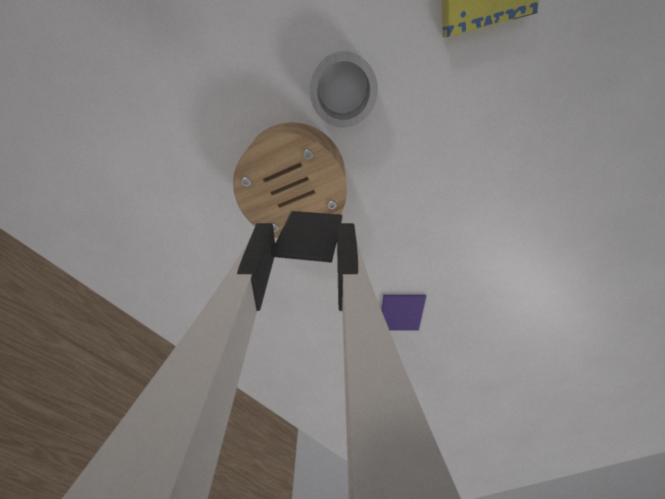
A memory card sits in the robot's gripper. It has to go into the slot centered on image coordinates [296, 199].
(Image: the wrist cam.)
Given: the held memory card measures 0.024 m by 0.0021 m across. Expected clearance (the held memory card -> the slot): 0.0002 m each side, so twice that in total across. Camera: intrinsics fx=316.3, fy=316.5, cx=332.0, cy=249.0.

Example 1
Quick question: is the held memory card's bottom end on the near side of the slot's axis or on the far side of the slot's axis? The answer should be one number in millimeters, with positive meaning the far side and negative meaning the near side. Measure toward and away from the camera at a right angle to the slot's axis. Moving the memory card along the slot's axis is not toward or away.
-14.7
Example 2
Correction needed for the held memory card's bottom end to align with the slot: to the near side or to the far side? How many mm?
far side, 14.7 mm
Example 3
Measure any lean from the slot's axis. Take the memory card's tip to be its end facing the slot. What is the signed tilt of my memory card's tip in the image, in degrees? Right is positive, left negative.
7.6°
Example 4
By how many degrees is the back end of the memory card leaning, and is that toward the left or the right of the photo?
7.6°, toward the left.
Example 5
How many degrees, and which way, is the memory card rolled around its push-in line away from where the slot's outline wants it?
23.4° clockwise.
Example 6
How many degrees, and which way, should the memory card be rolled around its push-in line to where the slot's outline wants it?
23.4° counterclockwise.
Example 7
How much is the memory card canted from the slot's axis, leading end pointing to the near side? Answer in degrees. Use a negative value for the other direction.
6.2
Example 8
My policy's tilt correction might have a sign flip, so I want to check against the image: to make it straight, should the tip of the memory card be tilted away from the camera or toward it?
The tip should be tilted away from the camera.
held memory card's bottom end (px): (316, 214)
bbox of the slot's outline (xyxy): [277, 190, 315, 208]
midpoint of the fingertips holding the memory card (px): (306, 237)
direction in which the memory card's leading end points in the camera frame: [0.15, -0.61, 0.78]
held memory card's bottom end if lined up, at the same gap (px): (287, 236)
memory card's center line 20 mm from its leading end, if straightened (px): (314, 236)
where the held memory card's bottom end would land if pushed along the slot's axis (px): (319, 179)
